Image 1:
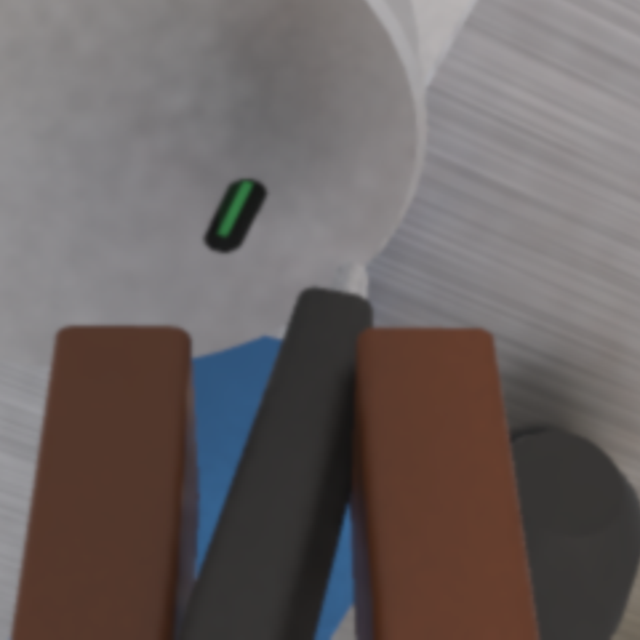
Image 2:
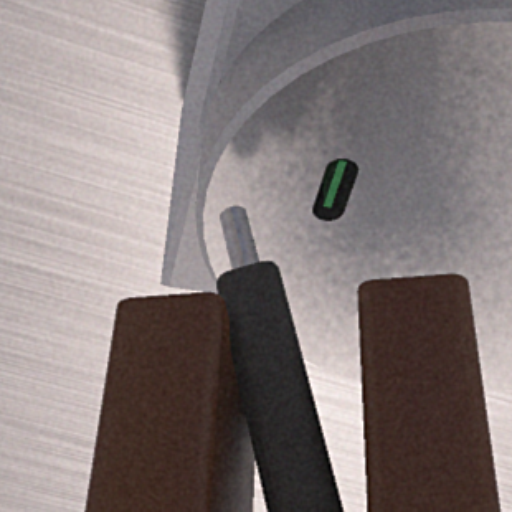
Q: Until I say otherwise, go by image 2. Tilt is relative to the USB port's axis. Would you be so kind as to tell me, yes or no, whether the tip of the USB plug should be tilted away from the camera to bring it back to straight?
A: Yes
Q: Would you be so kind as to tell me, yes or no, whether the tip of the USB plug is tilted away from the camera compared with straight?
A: No
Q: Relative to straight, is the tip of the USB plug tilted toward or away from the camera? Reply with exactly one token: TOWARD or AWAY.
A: TOWARD
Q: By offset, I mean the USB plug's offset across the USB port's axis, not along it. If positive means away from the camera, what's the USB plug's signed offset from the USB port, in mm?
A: -1.8 mm
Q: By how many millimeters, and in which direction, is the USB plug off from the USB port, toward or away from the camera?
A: 1.8 mm toward the camera
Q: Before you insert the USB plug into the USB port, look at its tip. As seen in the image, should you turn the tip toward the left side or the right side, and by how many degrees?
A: The right side, 15 degrees
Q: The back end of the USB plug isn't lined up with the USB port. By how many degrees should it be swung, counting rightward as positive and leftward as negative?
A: -15°
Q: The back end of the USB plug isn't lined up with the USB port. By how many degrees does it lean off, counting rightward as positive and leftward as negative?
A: +15°
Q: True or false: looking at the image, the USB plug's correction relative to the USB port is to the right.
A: True
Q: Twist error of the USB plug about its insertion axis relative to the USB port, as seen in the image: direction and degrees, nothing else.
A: counterclockwise 20°
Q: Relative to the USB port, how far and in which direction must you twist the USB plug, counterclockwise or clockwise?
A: Twist it 20° clockwise.
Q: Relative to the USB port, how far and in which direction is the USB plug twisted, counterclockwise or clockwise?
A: It's twisted 20° counterclockwise.
